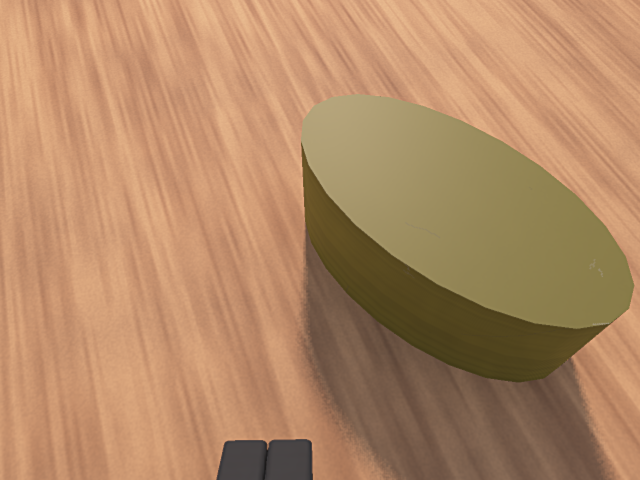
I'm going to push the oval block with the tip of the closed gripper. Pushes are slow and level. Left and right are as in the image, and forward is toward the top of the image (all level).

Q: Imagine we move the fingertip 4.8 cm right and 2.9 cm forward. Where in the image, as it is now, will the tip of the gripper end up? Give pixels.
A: (489, 324)

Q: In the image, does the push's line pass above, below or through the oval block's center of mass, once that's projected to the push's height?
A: Below it

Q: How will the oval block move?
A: It slides, and turns counterclockwise by about 20° (seen from above).

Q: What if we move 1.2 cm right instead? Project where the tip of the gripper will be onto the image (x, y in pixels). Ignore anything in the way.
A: (331, 463)
